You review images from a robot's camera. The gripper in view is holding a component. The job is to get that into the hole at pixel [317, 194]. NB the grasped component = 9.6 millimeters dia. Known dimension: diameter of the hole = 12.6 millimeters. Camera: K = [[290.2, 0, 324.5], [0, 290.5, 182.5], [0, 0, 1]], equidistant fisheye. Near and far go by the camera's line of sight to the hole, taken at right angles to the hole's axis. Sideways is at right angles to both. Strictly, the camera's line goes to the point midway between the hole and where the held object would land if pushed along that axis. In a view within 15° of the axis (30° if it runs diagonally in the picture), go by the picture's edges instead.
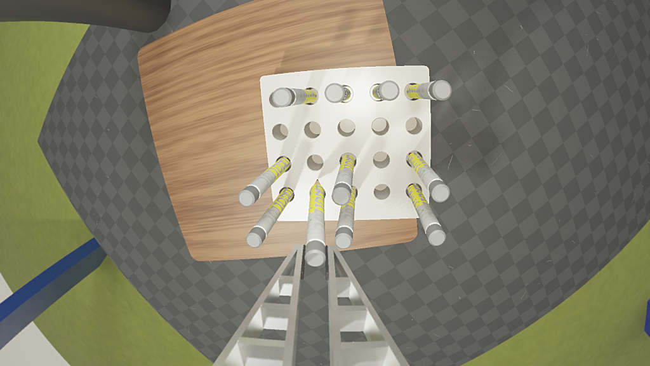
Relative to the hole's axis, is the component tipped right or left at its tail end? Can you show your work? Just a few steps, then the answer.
Leading end at (317, 179)
50 mm back along its center line: (316, 208)
If it were straight, that would be at (305, 203)
The difference has a component of 12.5 px right
At about 1.65 px/mm, that's 12.5 / 1.65 = 7.6 mm
Its tail end leans asin(7.6 / 50) = 9° that way, so its leading end points left
So: right

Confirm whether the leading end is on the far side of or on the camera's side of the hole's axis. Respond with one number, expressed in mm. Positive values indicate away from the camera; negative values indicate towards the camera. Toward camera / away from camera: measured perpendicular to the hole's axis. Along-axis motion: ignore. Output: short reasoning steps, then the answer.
Leading end at (317, 179), hole at (317, 194)
Gap along the axis ≈ 1.4 mm
Pushed straight in, it lands at (317, 179)
Its miss has a component of 13.6 px towards the camera
Scale that way ≈ 1.21 px/mm
Offset = 13.6 / 1.21 = 11.2 mm
So: -11.2

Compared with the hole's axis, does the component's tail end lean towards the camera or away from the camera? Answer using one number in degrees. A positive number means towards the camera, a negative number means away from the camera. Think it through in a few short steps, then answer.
Leading end at (317, 179)
50 mm back along its center line: (316, 208)
If it were straight, that would be at (305, 203)
The difference has a component of 0.7 px away from the camera
At about 1.51 px/mm, that's 0.7 / 1.51 = 0.5 mm
Its tail end leans asin(0.5 / 50) = 1° that way, so its leading end points towards the camera
So: -1

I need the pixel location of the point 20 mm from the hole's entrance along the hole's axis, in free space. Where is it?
(313, 203)

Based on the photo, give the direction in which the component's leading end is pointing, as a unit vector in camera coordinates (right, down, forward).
[-0.01, -0.36, 0.93]

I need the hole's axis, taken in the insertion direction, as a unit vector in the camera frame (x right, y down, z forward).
[0.12, -0.30, 0.95]

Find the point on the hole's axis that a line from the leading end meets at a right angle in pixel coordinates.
(317, 194)

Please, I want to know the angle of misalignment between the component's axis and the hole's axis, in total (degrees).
9°
